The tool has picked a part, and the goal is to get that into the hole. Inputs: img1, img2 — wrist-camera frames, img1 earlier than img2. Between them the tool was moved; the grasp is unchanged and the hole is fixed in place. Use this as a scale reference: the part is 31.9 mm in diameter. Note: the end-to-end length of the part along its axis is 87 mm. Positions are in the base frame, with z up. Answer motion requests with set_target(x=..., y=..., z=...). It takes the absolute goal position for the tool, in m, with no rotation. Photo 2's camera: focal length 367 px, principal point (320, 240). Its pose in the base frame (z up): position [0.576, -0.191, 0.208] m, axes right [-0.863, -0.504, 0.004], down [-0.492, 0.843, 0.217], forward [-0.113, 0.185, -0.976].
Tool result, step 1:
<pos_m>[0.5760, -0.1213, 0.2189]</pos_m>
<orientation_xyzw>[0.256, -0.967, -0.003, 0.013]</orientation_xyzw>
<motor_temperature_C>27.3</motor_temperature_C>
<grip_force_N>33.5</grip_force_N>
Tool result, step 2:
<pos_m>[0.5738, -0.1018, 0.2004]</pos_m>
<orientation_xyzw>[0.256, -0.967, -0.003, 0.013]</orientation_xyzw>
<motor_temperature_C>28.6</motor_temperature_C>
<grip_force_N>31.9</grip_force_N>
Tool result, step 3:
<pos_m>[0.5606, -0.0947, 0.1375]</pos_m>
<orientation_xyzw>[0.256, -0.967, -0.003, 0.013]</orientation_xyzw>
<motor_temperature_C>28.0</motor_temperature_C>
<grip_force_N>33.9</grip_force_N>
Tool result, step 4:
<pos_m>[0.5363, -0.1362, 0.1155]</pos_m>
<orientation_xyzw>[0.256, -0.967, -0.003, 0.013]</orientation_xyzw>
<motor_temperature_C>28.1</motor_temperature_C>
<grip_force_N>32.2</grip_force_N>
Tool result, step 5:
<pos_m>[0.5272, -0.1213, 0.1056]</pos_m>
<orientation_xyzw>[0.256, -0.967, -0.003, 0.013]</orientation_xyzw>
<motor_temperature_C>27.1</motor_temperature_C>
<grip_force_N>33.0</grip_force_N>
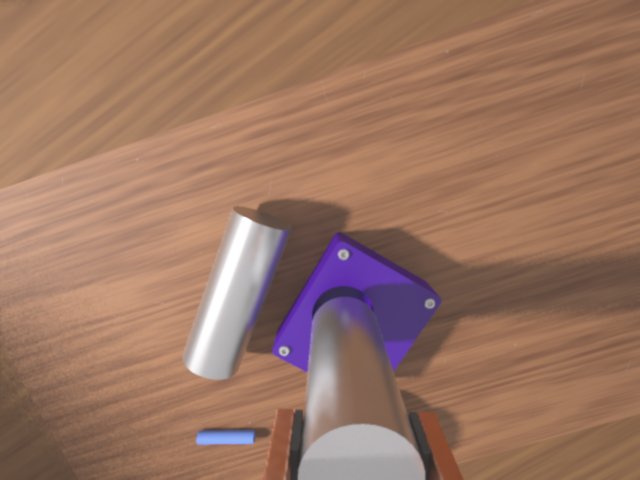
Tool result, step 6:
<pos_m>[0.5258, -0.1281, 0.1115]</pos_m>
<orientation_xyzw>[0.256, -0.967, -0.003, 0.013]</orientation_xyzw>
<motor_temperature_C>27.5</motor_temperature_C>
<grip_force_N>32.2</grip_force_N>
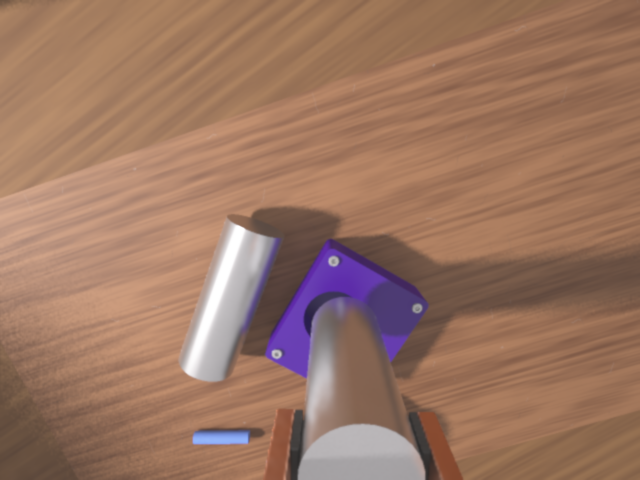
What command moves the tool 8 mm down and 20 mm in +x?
set_target(x=0.5458, y=-0.1281, z=0.1035)
